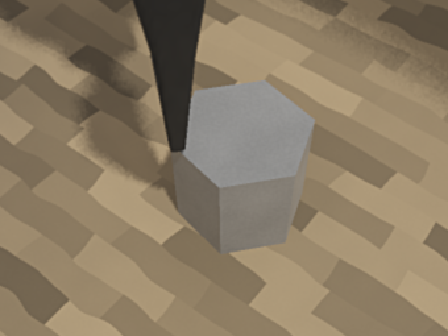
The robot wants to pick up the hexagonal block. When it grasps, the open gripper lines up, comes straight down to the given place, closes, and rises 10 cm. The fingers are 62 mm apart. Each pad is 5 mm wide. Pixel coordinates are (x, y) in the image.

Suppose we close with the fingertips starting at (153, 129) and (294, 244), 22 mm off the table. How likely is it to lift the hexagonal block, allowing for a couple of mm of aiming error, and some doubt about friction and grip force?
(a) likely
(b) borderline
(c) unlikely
b
